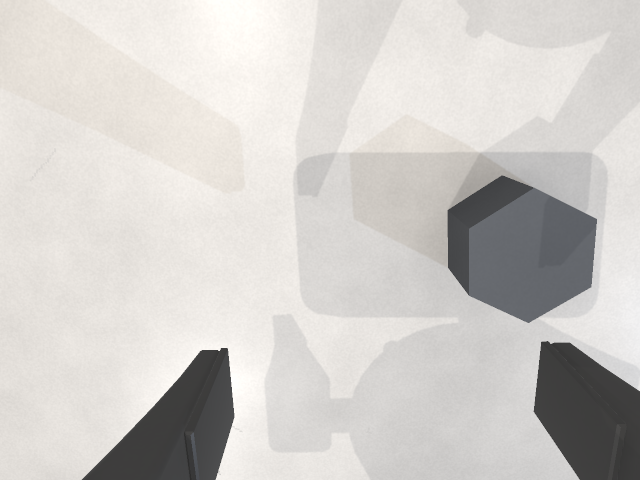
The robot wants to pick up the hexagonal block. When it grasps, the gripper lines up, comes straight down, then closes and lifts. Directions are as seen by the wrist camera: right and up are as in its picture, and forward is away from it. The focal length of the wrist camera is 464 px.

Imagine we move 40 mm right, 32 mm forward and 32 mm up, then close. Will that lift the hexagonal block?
Yes.

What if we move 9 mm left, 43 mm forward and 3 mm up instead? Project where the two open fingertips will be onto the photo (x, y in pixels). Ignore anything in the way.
(229, 330) and (440, 325)

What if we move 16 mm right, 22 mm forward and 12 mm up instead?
(310, 309) and (559, 303)
